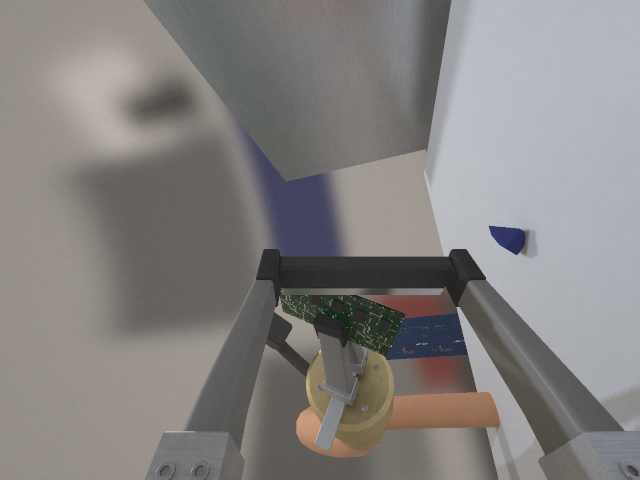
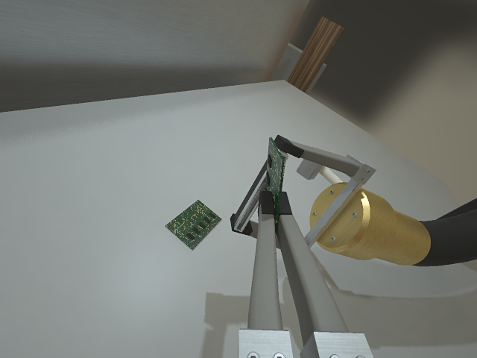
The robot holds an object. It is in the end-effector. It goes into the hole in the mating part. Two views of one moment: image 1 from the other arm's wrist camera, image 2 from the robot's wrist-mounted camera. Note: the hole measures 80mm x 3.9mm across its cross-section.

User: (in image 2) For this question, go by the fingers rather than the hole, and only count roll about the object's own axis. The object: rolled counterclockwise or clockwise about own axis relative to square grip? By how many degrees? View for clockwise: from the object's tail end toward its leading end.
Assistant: 0 degrees

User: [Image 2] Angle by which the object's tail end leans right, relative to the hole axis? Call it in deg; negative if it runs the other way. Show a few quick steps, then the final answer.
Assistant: Leading end at [266, 182]
50 mm back along its center line: [275, 218]
If it were straight, that would be at [275, 218]
The difference has a component of 0.0 px left
At about 1.64 px/mm, that's 0.0 / 1.64 = 0.0 mm
Its tail end leans asin(0.0 / 50) = 0° that way
So: 0

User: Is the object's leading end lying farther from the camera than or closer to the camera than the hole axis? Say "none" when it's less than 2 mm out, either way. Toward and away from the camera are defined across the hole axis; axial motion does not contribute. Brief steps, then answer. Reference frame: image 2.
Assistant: Image 2: leading end at [266, 182], hole at [259, 196]
Image 1: leading end at [334, 287], hole at [360, 288]
Let g be the gap along the axis, d the offset away from image 2's camera, and s the offset to the right in image 2
s ≈ 8.2 mm
In image 2 it looks -10.2 mm out along the axis: 0.5 g + 0.87 d - 0.04 s = -10.2
In image 1 it looks -13.7 mm across the axis (right is positive): 0.92 d - 0.4 s = -13.7
Solving: g = 0.0 mm, d = -11.3 mm
So: closer

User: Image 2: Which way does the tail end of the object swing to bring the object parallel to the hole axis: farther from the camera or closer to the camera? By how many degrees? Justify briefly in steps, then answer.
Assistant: If it were straight, the object would be seen about 26° from end-on
It's seen about 26° from end-on
Its tail end leans 26 - 26 = 0°
So: 0 degrees

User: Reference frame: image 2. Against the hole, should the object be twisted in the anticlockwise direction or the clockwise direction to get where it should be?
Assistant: clockwise
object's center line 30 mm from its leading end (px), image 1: [333, 314]
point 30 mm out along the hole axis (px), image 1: [355, 315]
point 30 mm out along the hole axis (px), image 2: [262, 216]
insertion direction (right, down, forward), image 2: [0.02, -0.42, 0.91]
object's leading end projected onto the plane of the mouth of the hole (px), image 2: [266, 182]
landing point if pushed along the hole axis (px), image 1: [334, 287]

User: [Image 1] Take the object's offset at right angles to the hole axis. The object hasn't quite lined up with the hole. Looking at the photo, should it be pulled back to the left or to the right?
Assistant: It should be pulled back to the right.
